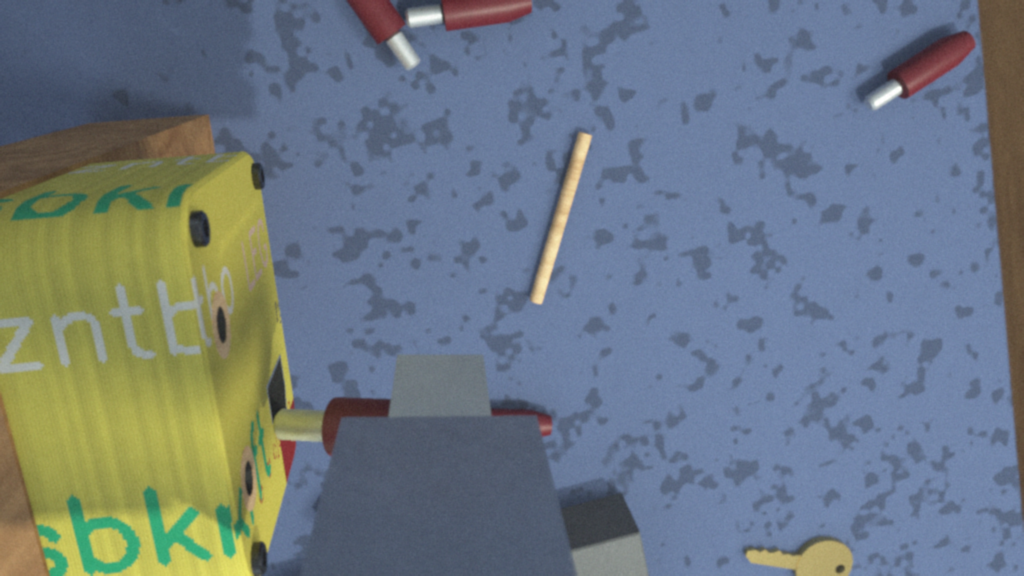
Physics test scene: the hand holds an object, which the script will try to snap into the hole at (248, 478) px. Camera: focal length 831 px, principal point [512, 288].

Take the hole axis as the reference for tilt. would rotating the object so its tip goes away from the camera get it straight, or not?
no
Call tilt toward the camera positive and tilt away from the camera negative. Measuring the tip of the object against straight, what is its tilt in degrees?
-18°
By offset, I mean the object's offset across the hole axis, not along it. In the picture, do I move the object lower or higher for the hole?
Move it lower in the picture.
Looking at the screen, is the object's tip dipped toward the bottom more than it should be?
No
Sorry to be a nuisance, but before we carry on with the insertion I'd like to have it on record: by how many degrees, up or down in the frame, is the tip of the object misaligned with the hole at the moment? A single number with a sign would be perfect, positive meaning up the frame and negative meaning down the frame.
+8°
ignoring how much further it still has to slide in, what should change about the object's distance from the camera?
make it closer
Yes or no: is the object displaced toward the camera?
No
